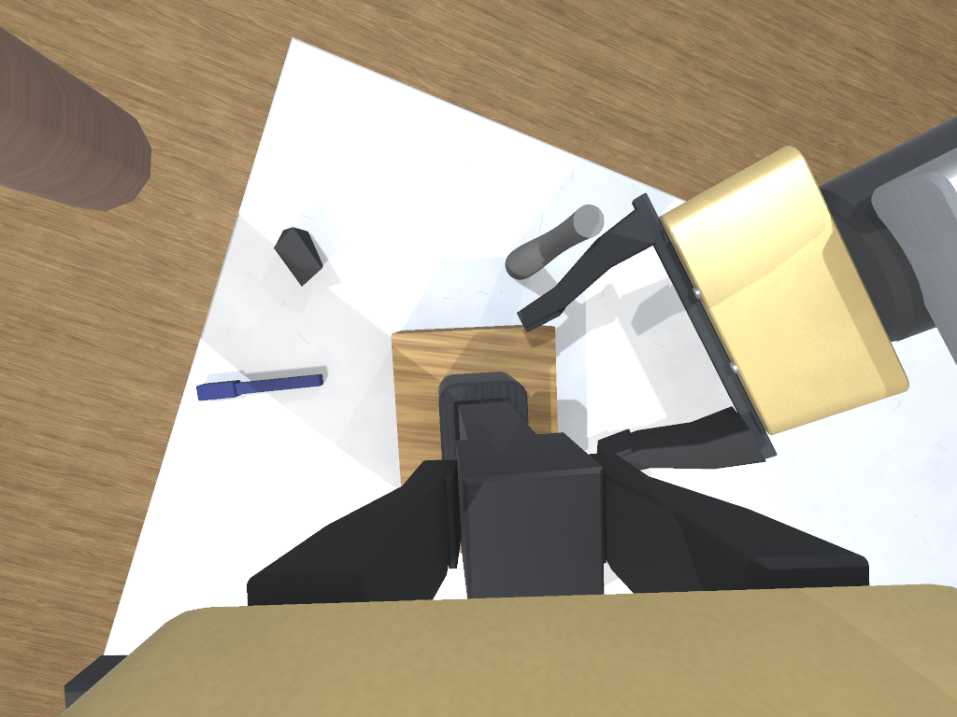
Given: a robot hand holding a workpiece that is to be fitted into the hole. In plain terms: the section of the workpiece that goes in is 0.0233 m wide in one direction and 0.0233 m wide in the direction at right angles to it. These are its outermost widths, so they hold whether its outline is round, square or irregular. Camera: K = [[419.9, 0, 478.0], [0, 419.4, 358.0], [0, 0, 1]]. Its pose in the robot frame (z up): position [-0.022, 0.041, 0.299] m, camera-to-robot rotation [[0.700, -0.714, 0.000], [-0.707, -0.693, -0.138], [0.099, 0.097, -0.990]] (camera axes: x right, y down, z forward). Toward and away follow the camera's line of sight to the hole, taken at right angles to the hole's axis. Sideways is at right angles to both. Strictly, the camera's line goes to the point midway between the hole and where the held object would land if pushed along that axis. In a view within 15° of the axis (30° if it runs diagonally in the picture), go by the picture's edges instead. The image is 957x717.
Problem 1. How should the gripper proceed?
It's lined up and straight, so guide it straight in.
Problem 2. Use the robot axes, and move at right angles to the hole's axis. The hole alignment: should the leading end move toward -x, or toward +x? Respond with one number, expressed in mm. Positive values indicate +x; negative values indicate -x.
-0.5
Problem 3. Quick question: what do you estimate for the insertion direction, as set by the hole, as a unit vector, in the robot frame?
[0.00, 0.00, -1.00]
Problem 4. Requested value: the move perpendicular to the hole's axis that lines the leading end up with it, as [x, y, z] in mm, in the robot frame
[-0.5, -0.5, 0.0]
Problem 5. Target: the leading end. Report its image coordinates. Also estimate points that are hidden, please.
[483, 427]
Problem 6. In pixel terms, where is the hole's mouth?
[483, 427]
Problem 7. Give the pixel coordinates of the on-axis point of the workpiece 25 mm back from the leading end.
[491, 442]
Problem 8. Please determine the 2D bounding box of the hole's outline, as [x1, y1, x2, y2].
[454, 398, 512, 457]
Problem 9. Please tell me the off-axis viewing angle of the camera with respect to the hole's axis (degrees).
16
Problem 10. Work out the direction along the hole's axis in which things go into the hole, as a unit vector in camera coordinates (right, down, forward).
[-0.10, -0.10, 0.99]
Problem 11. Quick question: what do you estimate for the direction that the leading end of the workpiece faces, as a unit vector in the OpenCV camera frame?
[-0.11, -0.10, 0.99]
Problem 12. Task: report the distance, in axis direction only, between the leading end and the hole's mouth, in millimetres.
1.2
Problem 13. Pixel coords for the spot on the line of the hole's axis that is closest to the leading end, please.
[484, 428]
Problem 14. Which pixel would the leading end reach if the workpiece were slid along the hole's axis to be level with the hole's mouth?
[483, 426]
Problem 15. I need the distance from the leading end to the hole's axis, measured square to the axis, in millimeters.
0.7
